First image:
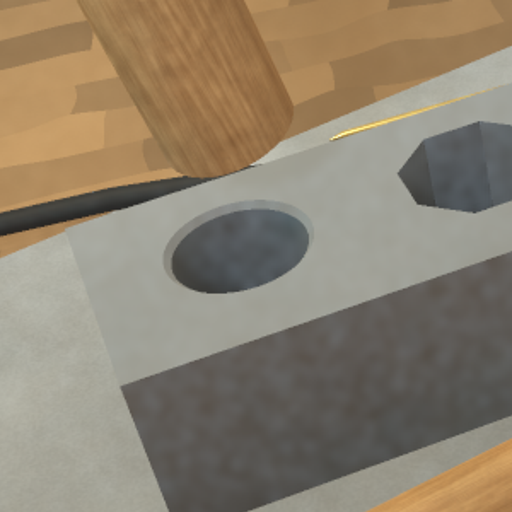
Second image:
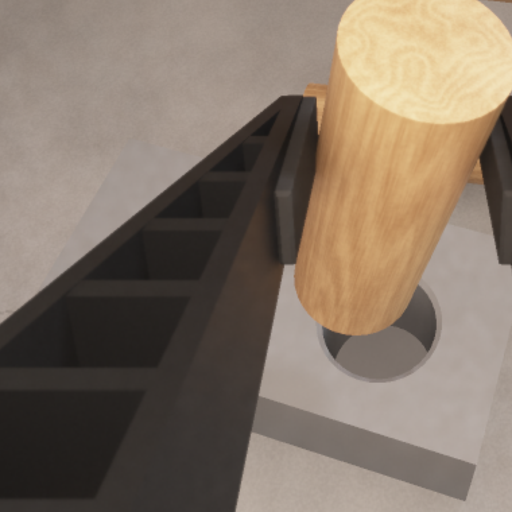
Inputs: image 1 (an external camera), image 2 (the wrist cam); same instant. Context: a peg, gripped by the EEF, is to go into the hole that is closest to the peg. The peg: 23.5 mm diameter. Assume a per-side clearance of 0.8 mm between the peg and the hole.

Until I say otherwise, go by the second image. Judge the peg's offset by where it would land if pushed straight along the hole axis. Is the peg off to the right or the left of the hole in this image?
The left

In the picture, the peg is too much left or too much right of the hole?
Too much left

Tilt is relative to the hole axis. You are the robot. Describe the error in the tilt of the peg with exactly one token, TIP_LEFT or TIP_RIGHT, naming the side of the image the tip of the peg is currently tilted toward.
TIP_LEFT

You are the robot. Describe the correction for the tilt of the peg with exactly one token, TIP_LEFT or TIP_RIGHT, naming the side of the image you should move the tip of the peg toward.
TIP_RIGHT
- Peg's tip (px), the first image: (228, 129)
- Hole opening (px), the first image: (238, 245)
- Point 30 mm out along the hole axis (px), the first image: (194, 97)
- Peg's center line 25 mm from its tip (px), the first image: (165, 7)
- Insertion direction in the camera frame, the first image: [0.13, 0.70, 0.71]
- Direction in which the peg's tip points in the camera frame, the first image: [0.27, 0.59, 0.76]
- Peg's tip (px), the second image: (354, 278)
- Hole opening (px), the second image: (379, 320)
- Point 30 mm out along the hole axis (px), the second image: (375, 259)
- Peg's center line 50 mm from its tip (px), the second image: (401, 133)
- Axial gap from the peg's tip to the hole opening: 22 mm
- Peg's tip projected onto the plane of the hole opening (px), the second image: (359, 320)
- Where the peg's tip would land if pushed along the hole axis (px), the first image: (258, 234)

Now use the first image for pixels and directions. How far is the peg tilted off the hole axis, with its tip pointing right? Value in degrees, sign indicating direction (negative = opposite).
+10
